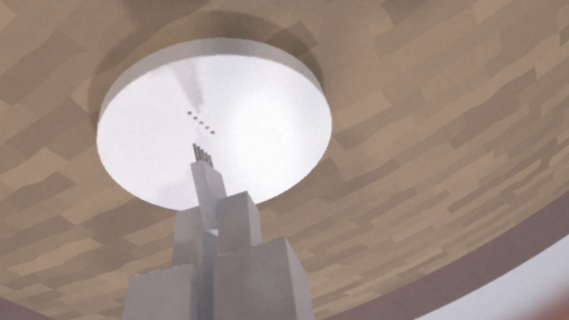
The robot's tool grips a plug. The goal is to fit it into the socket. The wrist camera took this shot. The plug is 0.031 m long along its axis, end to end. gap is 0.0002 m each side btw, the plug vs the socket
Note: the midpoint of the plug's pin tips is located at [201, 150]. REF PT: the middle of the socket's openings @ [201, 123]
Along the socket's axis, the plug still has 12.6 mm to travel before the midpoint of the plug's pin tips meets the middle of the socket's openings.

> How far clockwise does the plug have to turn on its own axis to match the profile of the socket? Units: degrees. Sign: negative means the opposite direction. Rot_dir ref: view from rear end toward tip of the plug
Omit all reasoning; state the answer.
-13
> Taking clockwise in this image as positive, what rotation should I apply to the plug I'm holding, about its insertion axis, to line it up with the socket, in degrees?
-13°
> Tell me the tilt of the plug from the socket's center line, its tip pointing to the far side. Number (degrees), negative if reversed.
-17
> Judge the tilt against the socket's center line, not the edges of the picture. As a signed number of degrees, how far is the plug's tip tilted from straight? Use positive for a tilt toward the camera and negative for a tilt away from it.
+17°
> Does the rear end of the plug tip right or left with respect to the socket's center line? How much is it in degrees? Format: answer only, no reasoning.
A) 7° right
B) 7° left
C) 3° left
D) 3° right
A
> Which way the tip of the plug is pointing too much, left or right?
It points too much to the left.
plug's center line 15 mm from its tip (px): [211, 188]
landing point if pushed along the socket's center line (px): [199, 124]
